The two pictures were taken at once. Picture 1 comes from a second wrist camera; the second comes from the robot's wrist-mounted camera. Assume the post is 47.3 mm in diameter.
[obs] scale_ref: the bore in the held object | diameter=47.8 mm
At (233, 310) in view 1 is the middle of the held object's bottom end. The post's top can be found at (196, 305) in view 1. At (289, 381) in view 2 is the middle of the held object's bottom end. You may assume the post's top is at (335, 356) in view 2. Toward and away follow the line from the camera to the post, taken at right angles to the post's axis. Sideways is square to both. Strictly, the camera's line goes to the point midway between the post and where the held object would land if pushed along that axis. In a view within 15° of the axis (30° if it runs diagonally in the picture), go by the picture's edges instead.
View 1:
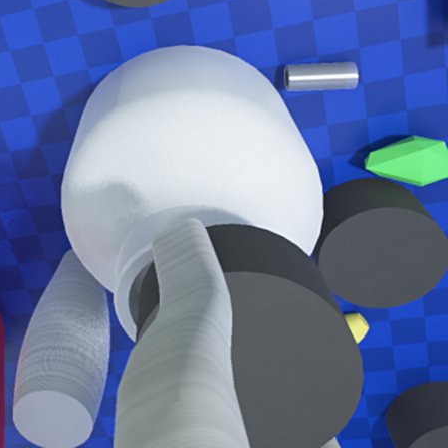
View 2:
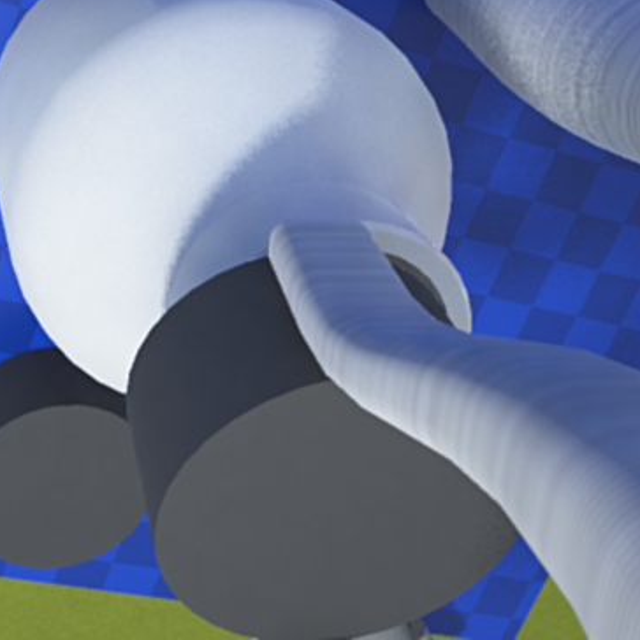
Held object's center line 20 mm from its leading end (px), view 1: (242, 362)
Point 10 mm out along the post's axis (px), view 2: (364, 398)
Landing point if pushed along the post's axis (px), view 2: (275, 357)
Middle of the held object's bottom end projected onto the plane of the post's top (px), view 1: (230, 295)
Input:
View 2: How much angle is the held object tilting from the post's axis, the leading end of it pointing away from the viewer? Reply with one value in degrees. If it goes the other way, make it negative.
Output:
-4.9
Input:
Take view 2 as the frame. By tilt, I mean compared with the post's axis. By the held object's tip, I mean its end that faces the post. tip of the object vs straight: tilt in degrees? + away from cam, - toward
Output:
-4.9°
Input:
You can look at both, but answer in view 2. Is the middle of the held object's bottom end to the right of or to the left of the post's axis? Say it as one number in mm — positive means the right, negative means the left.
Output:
-8.0
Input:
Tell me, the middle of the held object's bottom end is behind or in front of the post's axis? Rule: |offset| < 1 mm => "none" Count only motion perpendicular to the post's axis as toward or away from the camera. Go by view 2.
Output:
In front
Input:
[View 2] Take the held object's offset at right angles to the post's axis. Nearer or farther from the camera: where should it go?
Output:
farther
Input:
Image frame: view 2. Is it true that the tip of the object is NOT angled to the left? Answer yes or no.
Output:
yes
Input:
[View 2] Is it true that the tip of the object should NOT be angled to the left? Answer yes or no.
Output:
no
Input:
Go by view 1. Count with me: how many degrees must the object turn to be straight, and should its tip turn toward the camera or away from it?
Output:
8.7 degrees, toward the camera.
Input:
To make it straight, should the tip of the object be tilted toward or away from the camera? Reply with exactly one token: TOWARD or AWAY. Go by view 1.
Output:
TOWARD
